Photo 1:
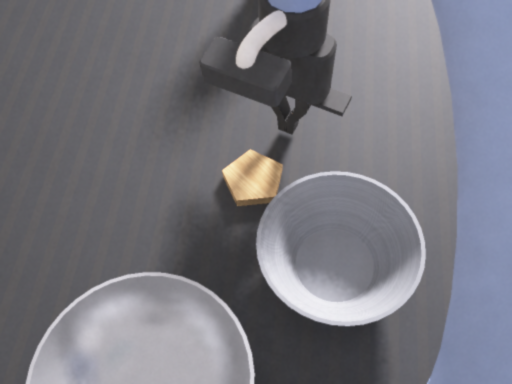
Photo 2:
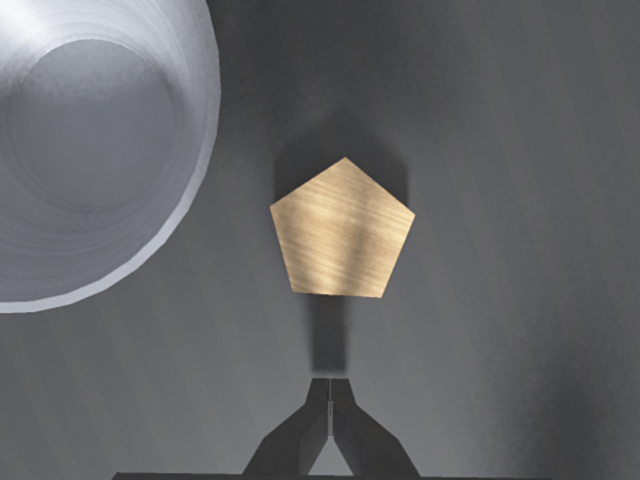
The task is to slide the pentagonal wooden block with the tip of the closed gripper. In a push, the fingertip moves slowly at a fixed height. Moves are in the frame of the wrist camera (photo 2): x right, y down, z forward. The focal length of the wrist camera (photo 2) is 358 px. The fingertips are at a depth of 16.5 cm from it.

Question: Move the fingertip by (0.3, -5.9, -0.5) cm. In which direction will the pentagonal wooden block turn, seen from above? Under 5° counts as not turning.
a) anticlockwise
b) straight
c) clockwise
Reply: b

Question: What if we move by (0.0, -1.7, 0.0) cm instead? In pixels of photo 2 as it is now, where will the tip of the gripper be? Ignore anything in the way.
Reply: (330, 358)
